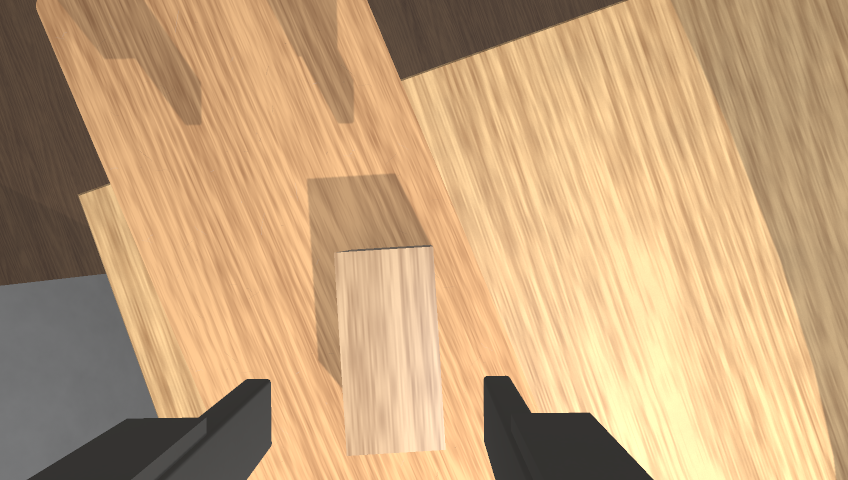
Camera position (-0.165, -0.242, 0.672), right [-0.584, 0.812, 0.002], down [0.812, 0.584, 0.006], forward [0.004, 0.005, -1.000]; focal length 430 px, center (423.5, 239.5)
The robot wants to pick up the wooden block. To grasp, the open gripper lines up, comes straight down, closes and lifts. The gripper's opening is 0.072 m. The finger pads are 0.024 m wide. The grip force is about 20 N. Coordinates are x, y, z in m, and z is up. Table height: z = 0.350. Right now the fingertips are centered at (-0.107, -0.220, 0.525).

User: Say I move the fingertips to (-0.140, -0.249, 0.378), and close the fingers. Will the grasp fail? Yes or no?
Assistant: No
